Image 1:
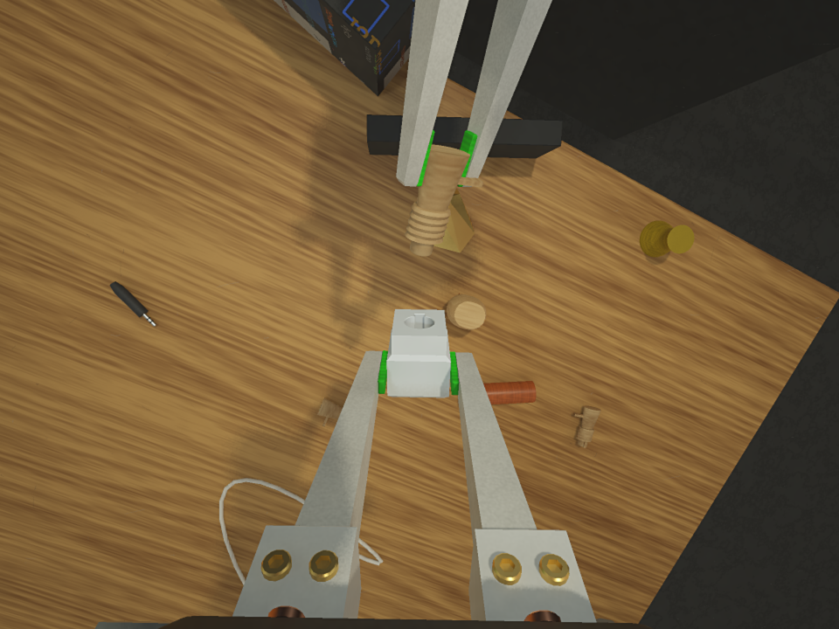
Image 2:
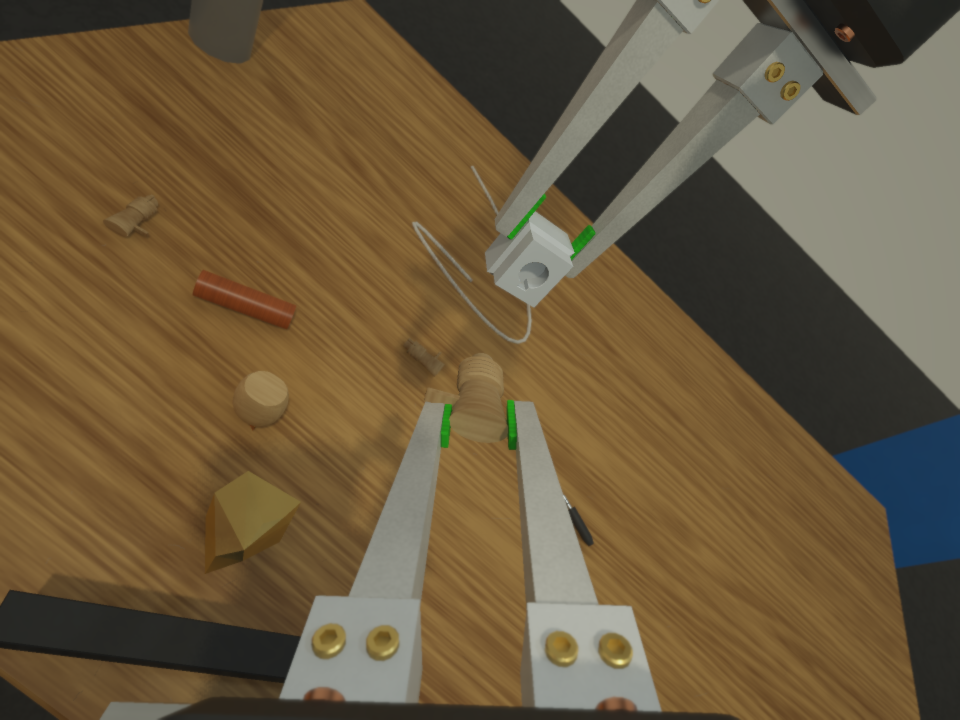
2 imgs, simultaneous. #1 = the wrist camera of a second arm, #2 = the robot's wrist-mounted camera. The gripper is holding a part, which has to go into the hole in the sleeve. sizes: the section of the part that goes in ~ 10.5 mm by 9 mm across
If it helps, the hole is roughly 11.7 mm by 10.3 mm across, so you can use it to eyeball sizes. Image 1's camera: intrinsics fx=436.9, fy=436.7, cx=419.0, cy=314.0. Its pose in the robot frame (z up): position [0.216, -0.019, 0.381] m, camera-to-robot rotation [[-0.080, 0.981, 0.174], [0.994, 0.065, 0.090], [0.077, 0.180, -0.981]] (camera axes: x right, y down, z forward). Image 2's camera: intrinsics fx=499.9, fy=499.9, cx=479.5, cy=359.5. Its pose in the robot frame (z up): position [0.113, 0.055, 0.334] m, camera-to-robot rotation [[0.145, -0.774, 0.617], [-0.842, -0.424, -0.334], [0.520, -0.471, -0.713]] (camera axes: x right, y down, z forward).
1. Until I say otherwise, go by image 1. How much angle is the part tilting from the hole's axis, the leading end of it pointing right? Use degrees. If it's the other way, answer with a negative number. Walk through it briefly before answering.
Leading end at [420, 251]
30 mm back along its center line: [439, 177]
If it were straight, that would be at [421, 172]
The difference has a component of 17.8 px right
At about 2.75 px/mm, that's 17.8 / 2.75 = 6.5 mm
Its rear end leans asin(6.5 / 30) = 13° that way, so its leading end points left
Final answer: -13
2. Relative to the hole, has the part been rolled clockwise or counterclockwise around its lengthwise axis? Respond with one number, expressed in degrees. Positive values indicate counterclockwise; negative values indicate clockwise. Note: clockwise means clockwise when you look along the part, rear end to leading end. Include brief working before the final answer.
Across its leading end, its midline runs from [410, 250] to [430, 251]
Matched to the hole, that would run from [410, 248] to [430, 253]
So it's rolled about 19° counterclockwise
Final answer: 19
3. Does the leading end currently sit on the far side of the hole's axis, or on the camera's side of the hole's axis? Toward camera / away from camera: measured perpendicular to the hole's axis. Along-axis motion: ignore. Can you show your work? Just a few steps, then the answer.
Image 1: leading end at [420, 251], hole at [419, 321]
Image 2: leading end at [481, 363], hole at [533, 275]
Let g be the gap along the axis, d the offset away from image 1's camera, and s the offset to the right in image 1
s ≈ 0.0 mm
In image 1 it looks 28.1 mm out along the axis: 0.9 g + 0.43 d = 28.1
In image 2 it looks -25.5 mm across the axis (right is positive): -0.79 d - 0.61 s = -25.5
Solving: g = 15.8 mm, d = 32.3 mm
Final answer: far side
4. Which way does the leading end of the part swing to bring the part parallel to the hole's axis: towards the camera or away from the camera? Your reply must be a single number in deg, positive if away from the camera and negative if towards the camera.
-10
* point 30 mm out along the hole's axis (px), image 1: [420, 236]
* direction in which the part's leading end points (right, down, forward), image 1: [-0.23, 0.80, 0.56]
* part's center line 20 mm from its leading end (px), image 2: [480, 391]
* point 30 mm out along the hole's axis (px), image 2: [547, 329]
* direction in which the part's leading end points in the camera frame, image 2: [0.02, -0.44, 0.90]
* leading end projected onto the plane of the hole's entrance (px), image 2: [478, 335]
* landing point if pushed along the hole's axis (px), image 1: [419, 288]
